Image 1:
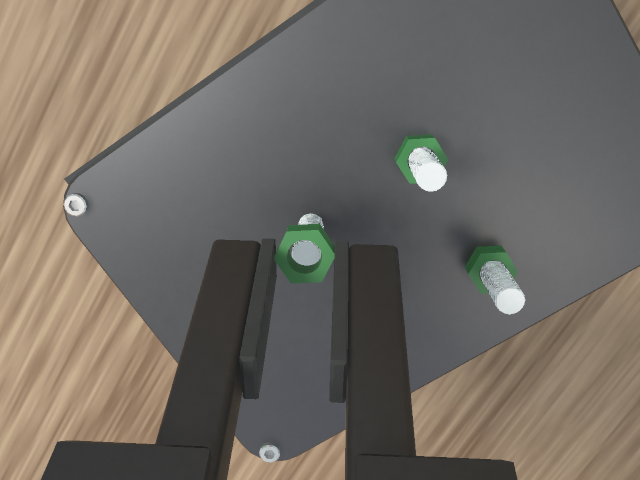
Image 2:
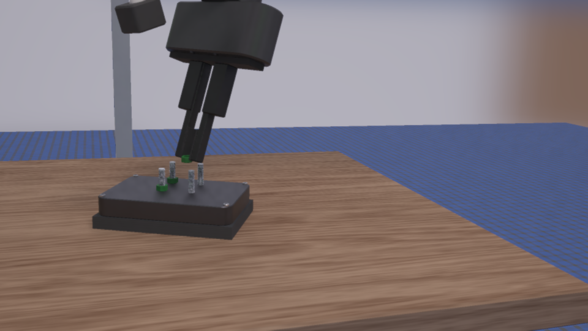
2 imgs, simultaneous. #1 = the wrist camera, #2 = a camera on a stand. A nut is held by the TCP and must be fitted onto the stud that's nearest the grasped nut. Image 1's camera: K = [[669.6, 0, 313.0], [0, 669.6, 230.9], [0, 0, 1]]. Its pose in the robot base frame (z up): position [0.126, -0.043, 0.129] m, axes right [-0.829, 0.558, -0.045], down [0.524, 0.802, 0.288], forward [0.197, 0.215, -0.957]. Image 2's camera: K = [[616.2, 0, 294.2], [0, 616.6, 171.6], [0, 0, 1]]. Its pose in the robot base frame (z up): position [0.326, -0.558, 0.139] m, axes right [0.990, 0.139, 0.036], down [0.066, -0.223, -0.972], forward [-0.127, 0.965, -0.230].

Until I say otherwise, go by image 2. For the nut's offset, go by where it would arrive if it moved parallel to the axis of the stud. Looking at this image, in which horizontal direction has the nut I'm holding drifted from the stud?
To the left.
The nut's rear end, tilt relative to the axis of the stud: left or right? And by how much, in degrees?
Left, 1.7°
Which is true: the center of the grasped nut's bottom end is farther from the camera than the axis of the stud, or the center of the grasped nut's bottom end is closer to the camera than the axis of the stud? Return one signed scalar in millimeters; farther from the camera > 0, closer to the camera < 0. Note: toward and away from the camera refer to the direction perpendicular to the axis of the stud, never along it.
-2.2
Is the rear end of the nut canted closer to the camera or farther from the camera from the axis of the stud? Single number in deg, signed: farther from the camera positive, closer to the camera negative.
-2.6
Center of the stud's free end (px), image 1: [306, 255]
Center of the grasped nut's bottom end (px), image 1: [306, 249]
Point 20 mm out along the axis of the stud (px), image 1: [299, 293]
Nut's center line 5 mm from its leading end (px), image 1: [304, 256]
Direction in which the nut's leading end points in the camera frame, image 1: [0.06, -0.24, 0.97]
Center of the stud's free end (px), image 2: [191, 170]
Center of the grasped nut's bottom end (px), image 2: [187, 161]
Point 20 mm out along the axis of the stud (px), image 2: [191, 149]
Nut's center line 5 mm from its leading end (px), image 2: [187, 156]
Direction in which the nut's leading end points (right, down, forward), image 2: [-0.01, 0.96, 0.28]
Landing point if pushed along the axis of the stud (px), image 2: [187, 171]
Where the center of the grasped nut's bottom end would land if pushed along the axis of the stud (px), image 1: [308, 235]
